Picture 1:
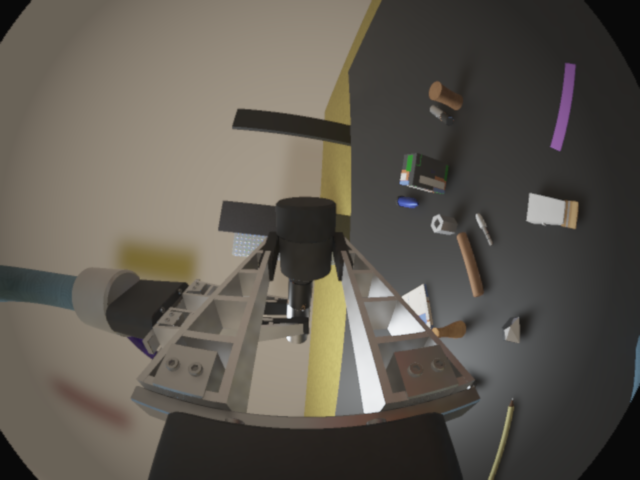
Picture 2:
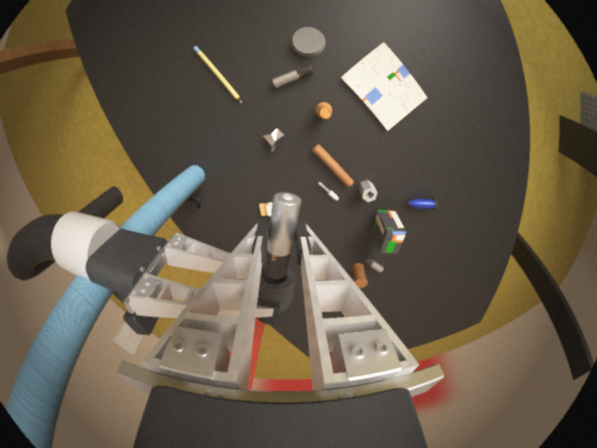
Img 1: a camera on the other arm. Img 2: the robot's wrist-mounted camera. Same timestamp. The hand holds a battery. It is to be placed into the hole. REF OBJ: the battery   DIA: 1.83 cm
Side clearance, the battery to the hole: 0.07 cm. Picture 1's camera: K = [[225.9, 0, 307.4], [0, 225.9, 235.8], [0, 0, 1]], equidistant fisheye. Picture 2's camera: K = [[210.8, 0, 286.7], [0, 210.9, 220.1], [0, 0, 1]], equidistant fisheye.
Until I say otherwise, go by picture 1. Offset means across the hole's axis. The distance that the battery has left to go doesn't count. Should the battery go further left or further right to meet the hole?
right
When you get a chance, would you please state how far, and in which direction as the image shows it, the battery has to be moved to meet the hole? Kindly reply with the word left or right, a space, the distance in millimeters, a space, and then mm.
right 3.4 mm
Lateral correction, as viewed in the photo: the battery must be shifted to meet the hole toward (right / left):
Right
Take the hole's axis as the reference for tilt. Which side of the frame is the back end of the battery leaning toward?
Left
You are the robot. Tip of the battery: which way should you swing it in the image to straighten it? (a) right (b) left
b
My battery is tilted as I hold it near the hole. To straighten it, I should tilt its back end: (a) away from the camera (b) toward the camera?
b
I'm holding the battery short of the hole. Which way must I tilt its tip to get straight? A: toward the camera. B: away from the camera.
B
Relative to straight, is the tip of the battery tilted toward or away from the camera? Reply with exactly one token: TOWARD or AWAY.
TOWARD
